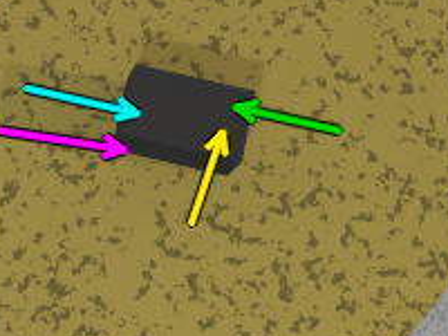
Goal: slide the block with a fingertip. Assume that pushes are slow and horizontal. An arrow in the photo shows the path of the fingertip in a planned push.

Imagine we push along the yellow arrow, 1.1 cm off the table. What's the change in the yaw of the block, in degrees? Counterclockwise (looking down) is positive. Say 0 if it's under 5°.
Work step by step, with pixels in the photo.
The push goes from [191, 222] to [222, 132].
In the photo, it goes mostly up.
The center of mass is at [182, 120].
The push's line passes right of the center of mass.
Pushing up, right of the center of mass, turns it counterclockwise.
Answer: 30
